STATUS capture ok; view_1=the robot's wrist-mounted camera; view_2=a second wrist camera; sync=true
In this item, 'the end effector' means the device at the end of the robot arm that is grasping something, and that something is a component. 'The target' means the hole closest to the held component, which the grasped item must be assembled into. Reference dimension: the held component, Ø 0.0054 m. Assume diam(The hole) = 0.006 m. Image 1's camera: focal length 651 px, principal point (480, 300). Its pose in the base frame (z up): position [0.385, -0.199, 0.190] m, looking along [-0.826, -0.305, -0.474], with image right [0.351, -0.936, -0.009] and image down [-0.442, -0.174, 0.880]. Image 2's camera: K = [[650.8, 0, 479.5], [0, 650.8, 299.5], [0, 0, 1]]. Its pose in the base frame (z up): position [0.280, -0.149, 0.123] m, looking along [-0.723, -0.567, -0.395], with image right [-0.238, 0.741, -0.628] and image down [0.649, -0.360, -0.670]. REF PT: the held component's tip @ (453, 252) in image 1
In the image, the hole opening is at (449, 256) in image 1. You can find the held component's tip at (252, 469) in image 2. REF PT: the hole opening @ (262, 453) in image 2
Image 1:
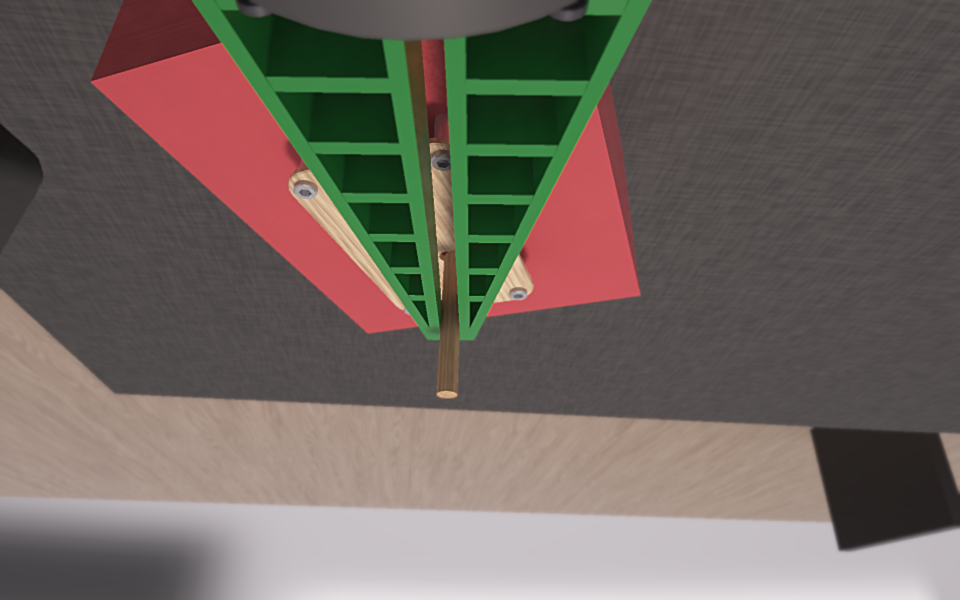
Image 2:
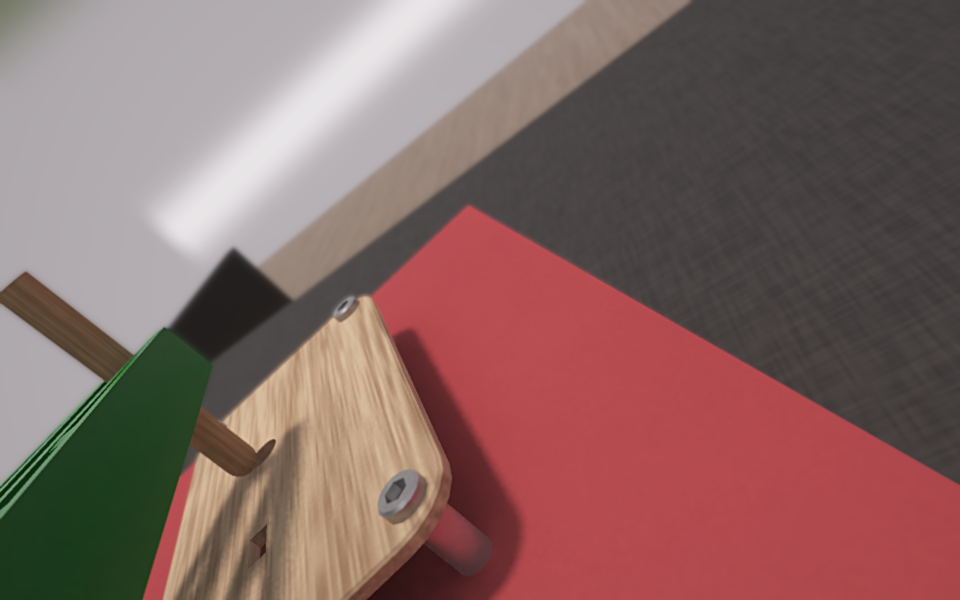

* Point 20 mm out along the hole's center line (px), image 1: (446, 316)
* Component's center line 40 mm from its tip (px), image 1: (447, 378)
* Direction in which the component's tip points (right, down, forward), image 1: [0.02, -0.88, 0.47]
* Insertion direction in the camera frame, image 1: [0.01, -0.88, 0.47]
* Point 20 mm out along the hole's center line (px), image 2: (166, 380)
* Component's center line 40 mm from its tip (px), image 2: (38, 306)
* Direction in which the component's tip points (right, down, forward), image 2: [0.62, 0.68, 0.39]
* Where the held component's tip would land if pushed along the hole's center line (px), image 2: (252, 469)
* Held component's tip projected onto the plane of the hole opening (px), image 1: (453, 251)

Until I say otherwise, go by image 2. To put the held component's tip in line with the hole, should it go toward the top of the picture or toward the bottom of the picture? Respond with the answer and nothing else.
Up

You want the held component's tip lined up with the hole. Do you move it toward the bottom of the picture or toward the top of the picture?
Up

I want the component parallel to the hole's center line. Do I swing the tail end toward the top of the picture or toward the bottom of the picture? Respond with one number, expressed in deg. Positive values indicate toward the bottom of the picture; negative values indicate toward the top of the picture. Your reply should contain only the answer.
1

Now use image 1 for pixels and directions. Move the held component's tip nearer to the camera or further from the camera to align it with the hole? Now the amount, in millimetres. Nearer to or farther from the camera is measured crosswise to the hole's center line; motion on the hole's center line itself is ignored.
Further, 2.9 mm
